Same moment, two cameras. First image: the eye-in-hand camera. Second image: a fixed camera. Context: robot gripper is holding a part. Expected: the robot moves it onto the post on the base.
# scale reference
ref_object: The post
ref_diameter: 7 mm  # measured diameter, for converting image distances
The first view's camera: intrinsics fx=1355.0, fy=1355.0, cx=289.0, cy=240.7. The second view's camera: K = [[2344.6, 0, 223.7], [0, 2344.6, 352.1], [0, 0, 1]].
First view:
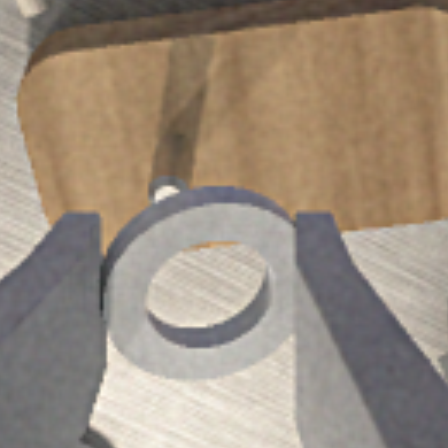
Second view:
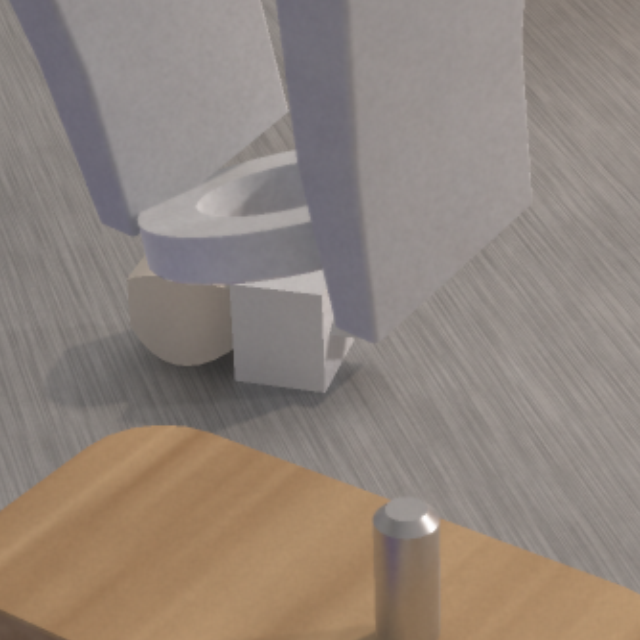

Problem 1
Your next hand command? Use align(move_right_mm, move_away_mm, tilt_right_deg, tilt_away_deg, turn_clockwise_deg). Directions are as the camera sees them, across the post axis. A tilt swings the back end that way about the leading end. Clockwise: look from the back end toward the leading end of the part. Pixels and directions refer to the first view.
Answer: align(-6.6, 7.5, -16, 0, 0)

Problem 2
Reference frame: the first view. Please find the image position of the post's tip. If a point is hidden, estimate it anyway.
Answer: [168, 198]

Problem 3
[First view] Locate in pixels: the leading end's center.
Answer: [203, 276]

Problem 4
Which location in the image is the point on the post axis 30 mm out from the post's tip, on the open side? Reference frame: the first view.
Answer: [152, 304]

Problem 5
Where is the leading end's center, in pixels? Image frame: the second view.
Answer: [298, 233]

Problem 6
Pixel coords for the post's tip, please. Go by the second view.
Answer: [406, 509]

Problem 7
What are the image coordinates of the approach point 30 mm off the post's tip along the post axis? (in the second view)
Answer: [402, 254]

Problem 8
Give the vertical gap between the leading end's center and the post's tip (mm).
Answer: 33

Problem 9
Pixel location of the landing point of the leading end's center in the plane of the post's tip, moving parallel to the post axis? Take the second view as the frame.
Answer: [309, 509]

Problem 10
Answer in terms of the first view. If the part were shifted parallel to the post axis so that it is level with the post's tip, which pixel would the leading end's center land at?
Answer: [214, 162]

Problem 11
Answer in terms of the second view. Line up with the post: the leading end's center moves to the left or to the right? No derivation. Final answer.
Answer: Right

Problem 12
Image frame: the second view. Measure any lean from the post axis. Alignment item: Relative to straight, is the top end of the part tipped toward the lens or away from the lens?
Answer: The top end is tipped 13.2° away from the lens.

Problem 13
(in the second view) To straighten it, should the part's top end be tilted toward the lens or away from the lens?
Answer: Toward the lens, 13.2 degrees.
